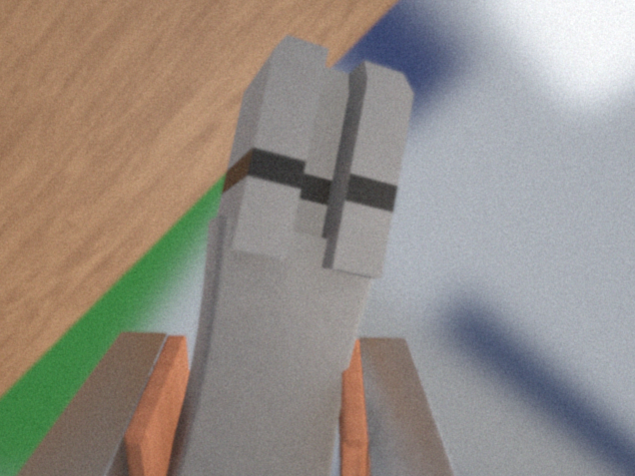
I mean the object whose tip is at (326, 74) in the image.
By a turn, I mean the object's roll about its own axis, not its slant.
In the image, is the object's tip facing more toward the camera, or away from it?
away

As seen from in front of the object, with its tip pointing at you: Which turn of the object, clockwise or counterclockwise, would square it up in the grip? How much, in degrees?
19 degrees clockwise
